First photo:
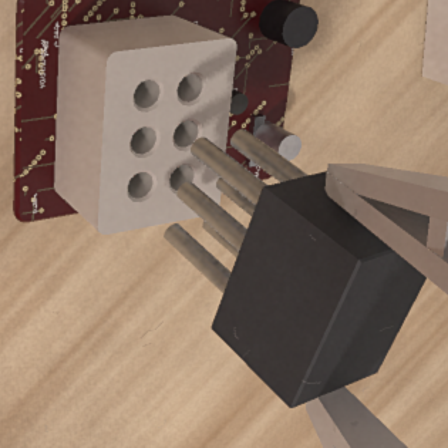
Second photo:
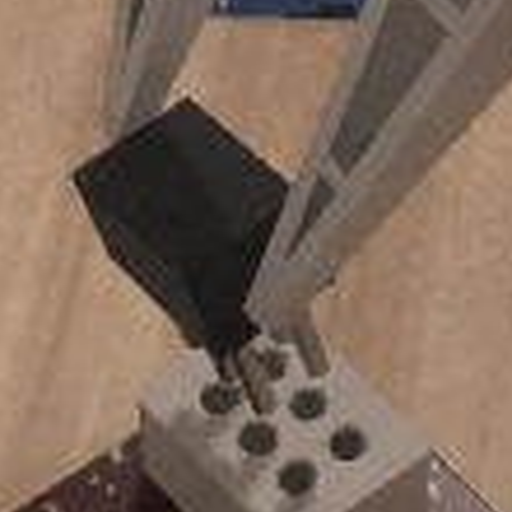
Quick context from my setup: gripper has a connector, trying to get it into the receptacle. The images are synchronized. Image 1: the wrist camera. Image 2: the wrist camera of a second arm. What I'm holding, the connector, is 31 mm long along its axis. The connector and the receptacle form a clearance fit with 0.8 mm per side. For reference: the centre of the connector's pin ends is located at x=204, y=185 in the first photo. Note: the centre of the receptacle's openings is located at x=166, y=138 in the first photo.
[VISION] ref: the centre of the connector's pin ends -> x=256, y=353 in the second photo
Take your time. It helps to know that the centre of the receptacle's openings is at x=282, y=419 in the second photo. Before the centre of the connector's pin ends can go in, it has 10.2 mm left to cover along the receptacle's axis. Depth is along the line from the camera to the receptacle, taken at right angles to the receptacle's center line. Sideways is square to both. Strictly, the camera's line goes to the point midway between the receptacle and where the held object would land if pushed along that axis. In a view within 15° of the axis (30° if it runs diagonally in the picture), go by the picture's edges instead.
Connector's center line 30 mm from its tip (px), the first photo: x=364, y=317
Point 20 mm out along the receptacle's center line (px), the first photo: x=244, y=188
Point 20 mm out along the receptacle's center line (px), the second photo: x=278, y=322
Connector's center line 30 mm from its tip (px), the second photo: x=186, y=187
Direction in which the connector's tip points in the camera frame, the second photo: [0.18, 0.71, 0.68]
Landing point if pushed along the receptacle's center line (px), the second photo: x=259, y=402
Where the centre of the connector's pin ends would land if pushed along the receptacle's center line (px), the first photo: x=167, y=160
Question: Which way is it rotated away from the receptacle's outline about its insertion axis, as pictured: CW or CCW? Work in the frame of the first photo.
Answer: CW
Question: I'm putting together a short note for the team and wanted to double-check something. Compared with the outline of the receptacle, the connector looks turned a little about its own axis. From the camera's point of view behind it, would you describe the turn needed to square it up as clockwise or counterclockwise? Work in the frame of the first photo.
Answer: Counterclockwise
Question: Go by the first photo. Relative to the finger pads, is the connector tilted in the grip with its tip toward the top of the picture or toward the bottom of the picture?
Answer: Up
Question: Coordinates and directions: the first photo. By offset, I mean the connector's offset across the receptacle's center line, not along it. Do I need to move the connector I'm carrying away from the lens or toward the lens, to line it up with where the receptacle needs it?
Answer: I need to move it toward the lens.
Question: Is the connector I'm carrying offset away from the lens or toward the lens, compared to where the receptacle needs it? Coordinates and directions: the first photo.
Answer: It's offset away from the lens.
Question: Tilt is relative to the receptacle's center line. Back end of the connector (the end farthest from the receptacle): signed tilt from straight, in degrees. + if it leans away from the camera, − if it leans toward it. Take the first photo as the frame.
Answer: 14°
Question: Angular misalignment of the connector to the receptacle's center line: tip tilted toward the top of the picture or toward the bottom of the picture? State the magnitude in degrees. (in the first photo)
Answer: Up, 5°
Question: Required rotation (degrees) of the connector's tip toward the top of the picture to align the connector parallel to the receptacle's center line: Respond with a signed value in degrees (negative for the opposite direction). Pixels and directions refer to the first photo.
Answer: -5
